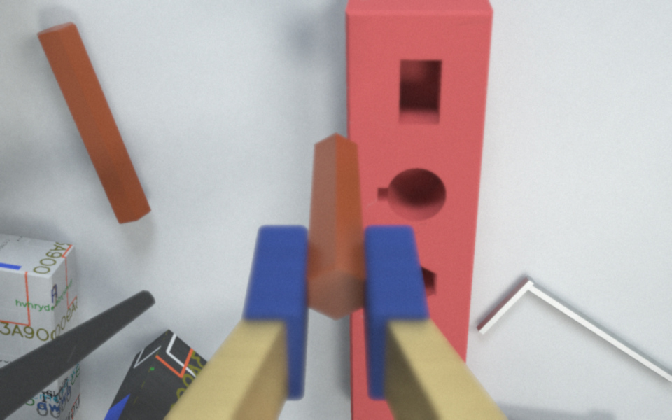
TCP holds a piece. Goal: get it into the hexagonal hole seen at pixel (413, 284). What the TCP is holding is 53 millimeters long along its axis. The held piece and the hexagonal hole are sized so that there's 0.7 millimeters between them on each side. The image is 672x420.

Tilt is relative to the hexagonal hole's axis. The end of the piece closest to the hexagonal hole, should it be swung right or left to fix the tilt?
It should be swung right.
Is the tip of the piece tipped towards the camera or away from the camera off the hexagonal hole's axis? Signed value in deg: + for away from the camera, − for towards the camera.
0
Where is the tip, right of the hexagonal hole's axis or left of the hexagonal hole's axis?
Left
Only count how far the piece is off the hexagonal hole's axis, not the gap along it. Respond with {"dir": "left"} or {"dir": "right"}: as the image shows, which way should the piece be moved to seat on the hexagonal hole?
{"dir": "right"}
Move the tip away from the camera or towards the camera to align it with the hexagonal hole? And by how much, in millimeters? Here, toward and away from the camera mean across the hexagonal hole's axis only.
40 mm away
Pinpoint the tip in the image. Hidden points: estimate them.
(336, 154)
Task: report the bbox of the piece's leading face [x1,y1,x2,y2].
[316, 135, 355, 173]
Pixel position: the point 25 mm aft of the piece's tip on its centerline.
(336, 208)
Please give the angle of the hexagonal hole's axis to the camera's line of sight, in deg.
34
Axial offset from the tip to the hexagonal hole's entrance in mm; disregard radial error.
12 mm
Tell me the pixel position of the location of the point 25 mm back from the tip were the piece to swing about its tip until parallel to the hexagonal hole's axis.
(325, 208)
